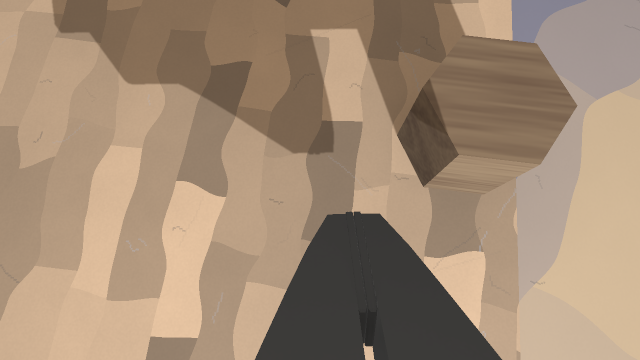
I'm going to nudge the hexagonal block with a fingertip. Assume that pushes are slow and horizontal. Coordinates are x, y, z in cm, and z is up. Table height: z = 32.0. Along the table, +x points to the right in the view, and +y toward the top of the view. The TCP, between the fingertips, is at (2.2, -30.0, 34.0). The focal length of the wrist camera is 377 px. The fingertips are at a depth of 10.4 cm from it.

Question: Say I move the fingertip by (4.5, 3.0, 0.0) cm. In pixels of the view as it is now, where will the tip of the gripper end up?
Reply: (500, 128)

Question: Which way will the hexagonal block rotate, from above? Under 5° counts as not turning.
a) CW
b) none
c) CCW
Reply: c

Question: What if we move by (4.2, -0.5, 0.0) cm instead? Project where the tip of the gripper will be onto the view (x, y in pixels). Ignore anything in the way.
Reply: (505, 248)

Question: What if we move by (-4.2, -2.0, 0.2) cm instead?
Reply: (191, 304)

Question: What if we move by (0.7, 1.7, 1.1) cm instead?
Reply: (382, 159)

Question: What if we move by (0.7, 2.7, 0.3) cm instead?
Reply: (374, 135)

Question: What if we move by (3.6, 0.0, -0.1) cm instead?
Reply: (482, 229)
